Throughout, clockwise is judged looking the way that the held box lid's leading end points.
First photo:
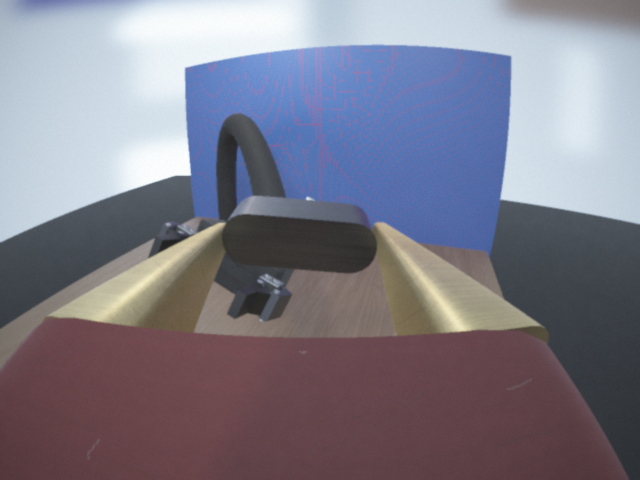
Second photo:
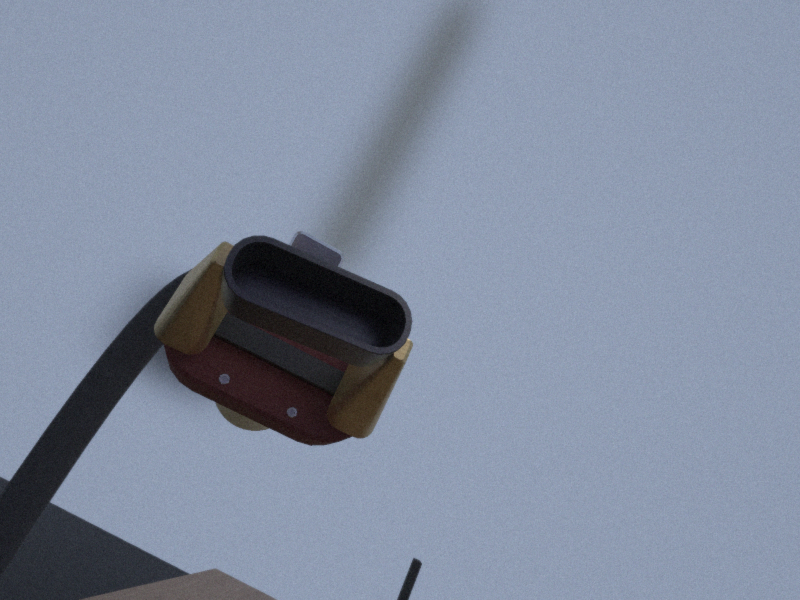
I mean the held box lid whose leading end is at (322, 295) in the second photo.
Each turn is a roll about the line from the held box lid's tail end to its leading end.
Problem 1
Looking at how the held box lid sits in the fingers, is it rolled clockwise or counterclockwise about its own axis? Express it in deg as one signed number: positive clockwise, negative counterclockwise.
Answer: 5
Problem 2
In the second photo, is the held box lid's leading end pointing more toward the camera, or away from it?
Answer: Toward
